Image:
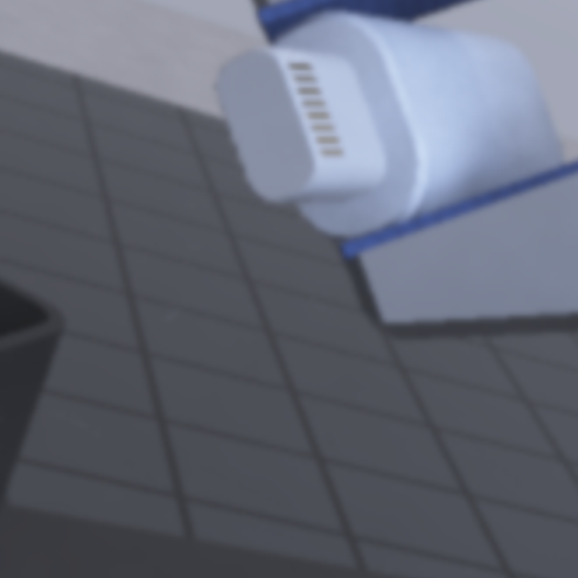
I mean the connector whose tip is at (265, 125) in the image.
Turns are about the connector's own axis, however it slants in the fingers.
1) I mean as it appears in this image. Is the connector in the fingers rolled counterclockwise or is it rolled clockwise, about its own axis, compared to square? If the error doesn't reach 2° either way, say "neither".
neither

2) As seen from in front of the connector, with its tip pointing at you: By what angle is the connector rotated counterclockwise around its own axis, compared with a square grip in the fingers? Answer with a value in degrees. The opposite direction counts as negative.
0.0
